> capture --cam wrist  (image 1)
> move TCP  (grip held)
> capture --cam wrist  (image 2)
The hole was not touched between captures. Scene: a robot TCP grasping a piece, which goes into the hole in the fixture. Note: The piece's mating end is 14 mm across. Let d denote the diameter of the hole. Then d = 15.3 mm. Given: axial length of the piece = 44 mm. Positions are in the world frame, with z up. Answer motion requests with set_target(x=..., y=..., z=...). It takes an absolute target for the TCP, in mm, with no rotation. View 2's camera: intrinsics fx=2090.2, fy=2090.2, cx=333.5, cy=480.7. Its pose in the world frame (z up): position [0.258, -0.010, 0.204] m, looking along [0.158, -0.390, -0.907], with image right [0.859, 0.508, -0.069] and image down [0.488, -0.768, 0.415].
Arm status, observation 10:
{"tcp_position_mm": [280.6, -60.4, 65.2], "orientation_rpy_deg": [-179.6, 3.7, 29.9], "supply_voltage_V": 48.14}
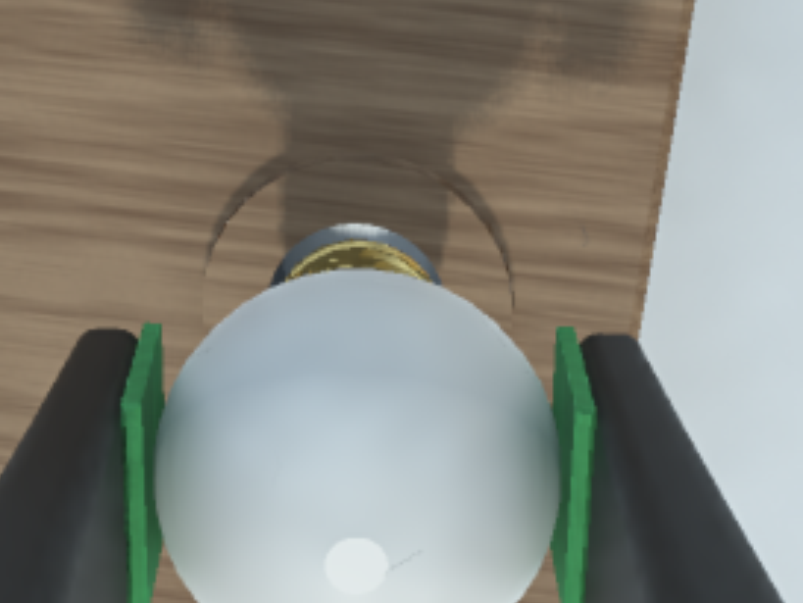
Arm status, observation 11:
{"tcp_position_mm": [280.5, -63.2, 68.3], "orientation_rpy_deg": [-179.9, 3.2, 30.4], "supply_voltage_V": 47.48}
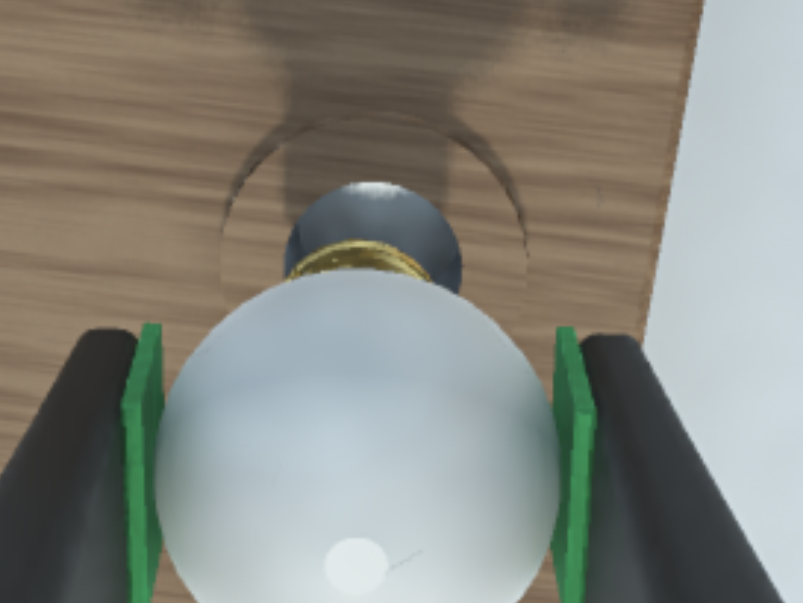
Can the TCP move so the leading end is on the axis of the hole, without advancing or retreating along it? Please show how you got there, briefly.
Now at [280.5, -63.2, 68.3]
Move by [0.0, 1.3, 0.0]
x: 280.5 + 0.0 = 280.5
y: -63.2 + 1.3 = -61.9
z: 68.3 + 0.0 = 68.3
So: set_target(x=280.5, y=-61.9, z=68.3)
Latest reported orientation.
[-179.9, 3.2, 30.4]
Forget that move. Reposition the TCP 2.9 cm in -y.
set_target(x=280.5, y=-92.2, z=68.3)
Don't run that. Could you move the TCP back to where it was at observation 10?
set_target(x=280.6, y=-60.4, z=65.2)
